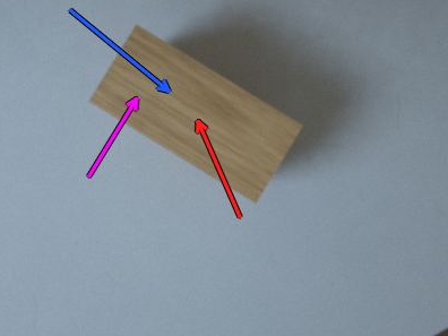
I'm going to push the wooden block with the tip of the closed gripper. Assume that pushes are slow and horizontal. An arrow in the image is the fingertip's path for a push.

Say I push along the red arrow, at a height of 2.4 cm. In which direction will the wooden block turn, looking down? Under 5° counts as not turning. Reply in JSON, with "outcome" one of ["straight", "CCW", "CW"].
{"outcome": "CCW"}
